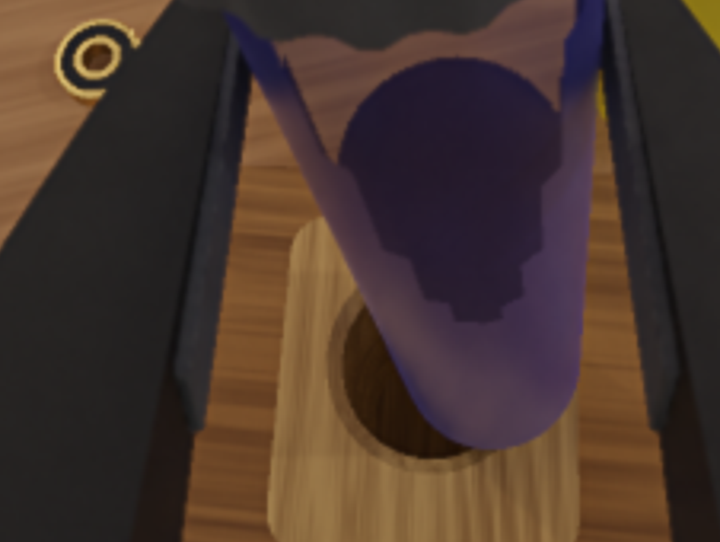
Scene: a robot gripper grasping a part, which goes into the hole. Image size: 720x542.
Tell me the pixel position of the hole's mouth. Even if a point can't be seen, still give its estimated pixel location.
(431, 359)
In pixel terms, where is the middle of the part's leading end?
(491, 357)
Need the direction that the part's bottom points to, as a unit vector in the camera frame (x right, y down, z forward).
[0.09, 0.52, 0.85]
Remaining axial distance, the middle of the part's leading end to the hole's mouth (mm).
Hard to tell from nearly end-on: roughly 0 to 16 mm. A look from the side would settle it.
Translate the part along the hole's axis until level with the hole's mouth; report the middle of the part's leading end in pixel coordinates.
(491, 358)
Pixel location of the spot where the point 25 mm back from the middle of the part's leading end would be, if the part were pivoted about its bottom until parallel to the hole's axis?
(492, 316)
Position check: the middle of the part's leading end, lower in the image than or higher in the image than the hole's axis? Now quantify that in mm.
0 mm
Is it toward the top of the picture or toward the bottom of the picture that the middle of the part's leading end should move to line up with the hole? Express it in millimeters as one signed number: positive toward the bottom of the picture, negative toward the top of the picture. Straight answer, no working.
0
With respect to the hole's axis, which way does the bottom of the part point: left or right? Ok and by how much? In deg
2.8° right
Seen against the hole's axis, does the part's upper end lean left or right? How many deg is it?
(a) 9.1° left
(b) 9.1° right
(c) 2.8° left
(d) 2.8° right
c
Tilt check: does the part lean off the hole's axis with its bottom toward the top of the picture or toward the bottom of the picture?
Down
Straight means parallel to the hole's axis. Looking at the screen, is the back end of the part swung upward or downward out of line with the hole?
upward
